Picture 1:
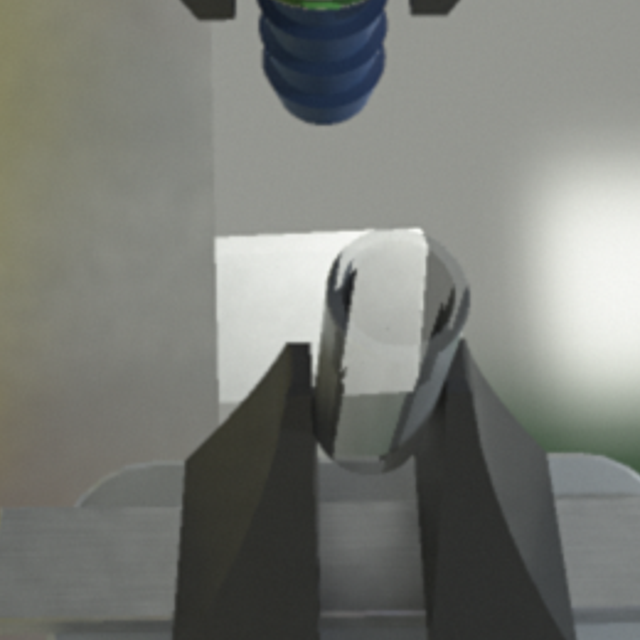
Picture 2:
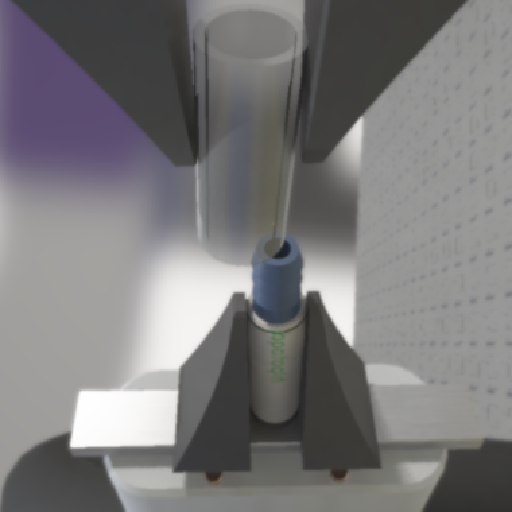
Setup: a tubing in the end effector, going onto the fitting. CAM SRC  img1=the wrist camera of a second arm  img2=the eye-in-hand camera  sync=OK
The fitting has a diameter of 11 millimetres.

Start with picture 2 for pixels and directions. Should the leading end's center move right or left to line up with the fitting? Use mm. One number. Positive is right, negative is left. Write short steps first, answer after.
Leading end at [241, 232], fitting at [277, 248]
Gap along the axis ≈ 19.0 mm
Pushed straight on, it lands at [244, 298]
Its miss has a component of 34.0 px left
Scale that way ≈ 5.13 px/mm
Offset = 34.0 / 5.13 = 6.6 mm
Answer: 6.6
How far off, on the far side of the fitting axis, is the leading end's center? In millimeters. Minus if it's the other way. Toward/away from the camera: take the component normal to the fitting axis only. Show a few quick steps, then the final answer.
Picture 2: leading end at [241, 232], fitting at [277, 248]
Picture 1: leading end at [398, 291], fitting at [324, 86]
Let g be the gap along the axis, d the offset away from picture 2's camera, and s the offset to the right in picture 2
s ≈ -6.6 mm
In picture 2 it looks 2.4 mm out along the axis: 0.63 g + 0.77 d + 0.03 s = 2.4
In picture 1 it looks 20.6 mm out along the axis: 0.57 g - 0.82 d + 0.02 s = 20.6
Solving: g = 18.9 mm, d = -12.1 mm
Answer: -12.1
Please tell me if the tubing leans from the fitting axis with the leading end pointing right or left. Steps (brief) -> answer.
Leading end at [241, 232]
30 mm back along its center line: [248, 84]
If it were straight, that would be at [235, 84]
The difference has a component of 13.3 px right
At about 7.55 px/mm, that's 13.3 / 7.55 = 1.8 mm
Its back end leans asin(1.8 / 30) = 3° that way, so its leading end points left
Answer: left
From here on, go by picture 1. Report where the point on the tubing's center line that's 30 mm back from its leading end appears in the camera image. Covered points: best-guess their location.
[373, 395]
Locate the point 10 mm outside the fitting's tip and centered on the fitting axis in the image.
[325, 143]
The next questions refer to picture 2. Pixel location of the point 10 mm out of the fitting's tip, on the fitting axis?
[278, 215]
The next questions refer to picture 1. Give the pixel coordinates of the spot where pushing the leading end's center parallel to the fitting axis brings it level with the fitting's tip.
[407, 198]
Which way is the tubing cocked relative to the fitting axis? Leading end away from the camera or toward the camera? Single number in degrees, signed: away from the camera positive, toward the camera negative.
0
